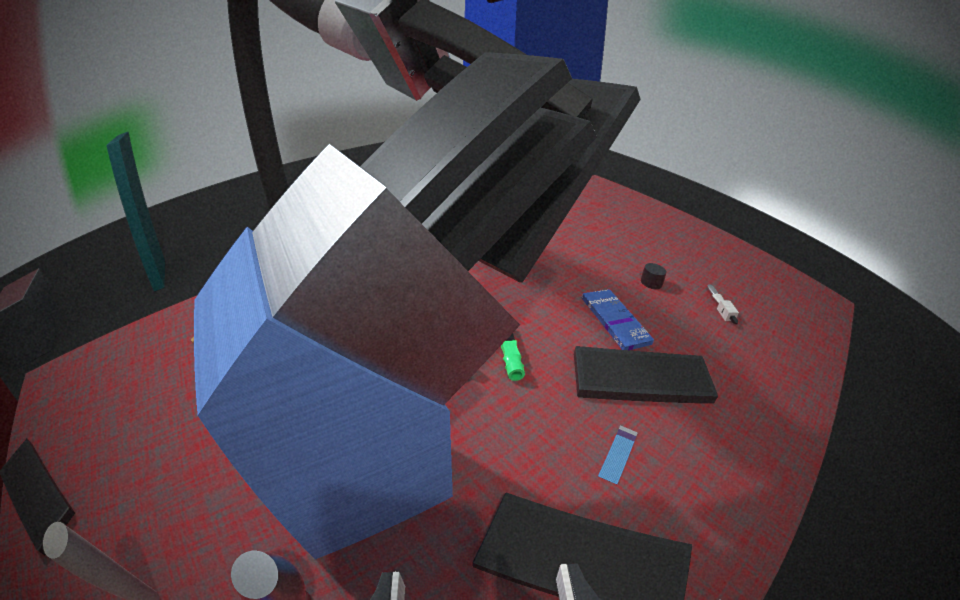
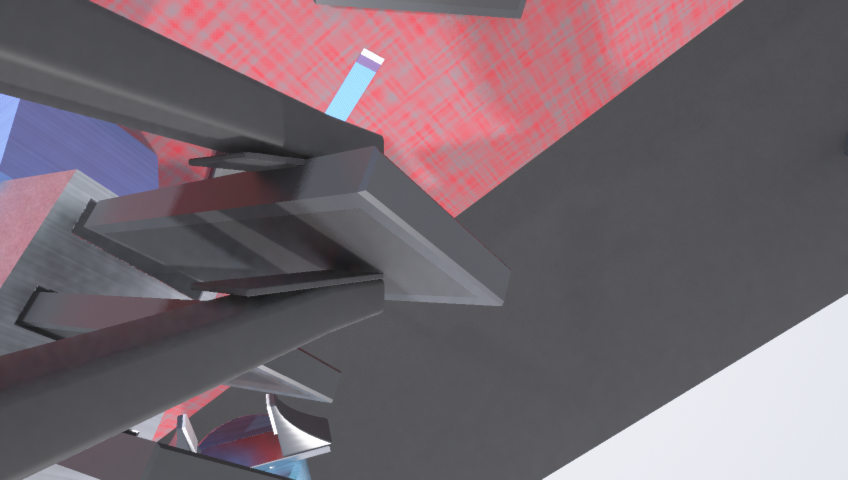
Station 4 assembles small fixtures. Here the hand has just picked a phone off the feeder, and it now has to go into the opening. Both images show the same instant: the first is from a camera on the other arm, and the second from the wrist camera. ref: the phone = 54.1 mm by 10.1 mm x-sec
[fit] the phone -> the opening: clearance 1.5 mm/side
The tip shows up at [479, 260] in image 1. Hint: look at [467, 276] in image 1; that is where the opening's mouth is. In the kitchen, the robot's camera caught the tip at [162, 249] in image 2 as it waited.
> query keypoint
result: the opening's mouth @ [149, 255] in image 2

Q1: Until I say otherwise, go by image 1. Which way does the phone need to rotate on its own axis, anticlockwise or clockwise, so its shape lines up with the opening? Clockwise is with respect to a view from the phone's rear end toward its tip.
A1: Clockwise
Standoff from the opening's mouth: 10.7 mm
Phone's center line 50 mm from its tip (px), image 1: [531, 185]
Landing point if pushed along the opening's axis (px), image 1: [465, 274]
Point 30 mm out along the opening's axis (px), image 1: [507, 234]
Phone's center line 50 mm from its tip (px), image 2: [236, 246]
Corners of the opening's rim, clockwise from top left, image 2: [91, 199], [210, 273], [198, 301], [71, 231]

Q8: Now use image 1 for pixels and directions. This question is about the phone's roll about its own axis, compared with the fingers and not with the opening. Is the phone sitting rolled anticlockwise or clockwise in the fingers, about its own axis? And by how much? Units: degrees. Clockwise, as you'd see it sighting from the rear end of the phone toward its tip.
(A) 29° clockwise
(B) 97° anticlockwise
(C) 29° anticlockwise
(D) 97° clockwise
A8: A

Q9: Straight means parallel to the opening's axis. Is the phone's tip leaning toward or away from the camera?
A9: It's leaning toward the camera.

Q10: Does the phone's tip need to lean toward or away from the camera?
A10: It needs to lean away from the camera.

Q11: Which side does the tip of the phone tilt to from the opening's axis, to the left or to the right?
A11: Right

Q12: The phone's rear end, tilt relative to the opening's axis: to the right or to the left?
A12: Left

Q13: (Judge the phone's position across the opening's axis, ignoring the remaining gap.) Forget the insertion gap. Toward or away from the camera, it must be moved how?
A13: Toward the camera

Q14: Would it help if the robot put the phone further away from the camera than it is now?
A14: No
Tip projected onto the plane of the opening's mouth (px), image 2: [145, 249]
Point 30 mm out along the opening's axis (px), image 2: [200, 254]

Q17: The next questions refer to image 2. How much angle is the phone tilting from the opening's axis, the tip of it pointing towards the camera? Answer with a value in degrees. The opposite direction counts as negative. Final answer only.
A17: -9

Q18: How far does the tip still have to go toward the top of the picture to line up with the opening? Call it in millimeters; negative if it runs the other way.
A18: -2.1

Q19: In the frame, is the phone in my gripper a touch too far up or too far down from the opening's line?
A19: up

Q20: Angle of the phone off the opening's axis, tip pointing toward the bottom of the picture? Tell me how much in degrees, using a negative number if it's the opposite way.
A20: 1

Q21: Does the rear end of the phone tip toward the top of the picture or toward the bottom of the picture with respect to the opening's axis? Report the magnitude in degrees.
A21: Up, 1°
